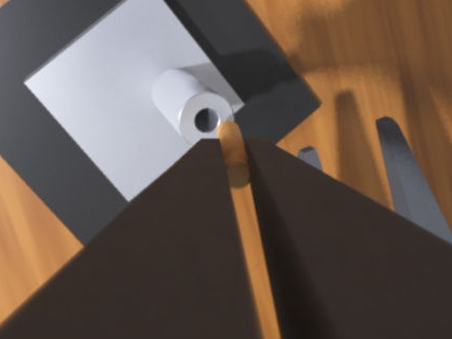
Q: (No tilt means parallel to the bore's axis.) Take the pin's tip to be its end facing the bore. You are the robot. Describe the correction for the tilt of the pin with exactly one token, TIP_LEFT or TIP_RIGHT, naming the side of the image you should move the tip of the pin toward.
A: TIP_LEFT
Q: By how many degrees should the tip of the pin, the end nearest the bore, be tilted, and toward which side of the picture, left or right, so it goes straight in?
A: 13° to the left
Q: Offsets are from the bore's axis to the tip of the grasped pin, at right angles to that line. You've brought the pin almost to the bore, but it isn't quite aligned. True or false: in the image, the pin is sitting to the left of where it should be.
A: False
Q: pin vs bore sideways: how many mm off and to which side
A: 4.1 mm, right
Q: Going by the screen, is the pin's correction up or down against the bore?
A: The correction is up on the screen.
